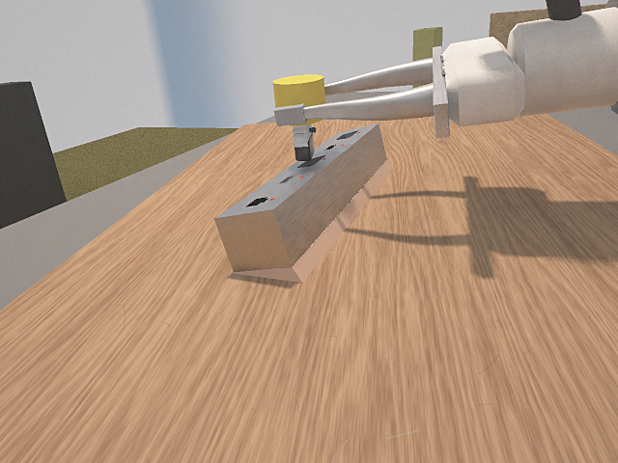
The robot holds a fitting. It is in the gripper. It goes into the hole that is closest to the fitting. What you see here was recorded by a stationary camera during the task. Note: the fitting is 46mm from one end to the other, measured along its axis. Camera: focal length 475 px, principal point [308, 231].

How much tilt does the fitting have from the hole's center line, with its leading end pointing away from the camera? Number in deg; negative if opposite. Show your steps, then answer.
If it were straight, the fitting would be seen about 81° from end-on
It's seen about 75° from end-on
Its rear end leans 81 - 75 = 6° towards the camera, so its leading end points away from the camera
=> +6
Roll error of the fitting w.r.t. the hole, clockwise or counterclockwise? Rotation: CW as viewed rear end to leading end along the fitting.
counterclockwise
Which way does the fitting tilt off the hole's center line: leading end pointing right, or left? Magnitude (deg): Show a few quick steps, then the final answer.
Leading end at [305, 156]
30 mm back along its center line: [300, 107]
If it were straight, that would be at [291, 108]
The difference has a component of 9.5 px right
At about 1.68 px/mm, that's 9.5 / 1.68 = 5.7 mm
Its rear end leans asin(5.7 / 30) = 11° that way, so its leading end points left
=> 11° left
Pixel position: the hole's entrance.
[311, 161]
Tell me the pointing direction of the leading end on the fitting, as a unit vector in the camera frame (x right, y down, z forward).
[0.08, 0.91, 0.41]
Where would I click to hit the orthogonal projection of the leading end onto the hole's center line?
[309, 157]
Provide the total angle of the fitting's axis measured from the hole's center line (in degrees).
12
